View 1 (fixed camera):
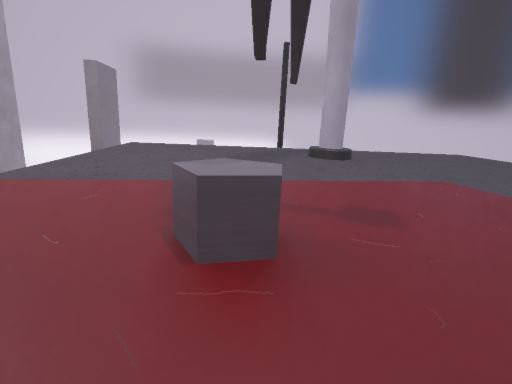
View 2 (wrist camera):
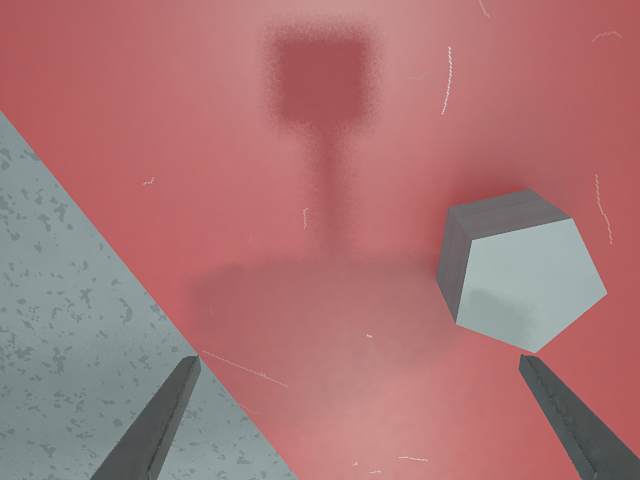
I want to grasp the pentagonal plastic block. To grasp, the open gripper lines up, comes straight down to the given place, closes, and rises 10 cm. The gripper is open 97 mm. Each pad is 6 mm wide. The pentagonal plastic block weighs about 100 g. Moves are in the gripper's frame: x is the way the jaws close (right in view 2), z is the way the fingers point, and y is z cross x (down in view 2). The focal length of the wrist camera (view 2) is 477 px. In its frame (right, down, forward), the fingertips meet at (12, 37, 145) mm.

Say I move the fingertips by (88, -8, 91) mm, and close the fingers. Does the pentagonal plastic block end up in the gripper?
Yes.
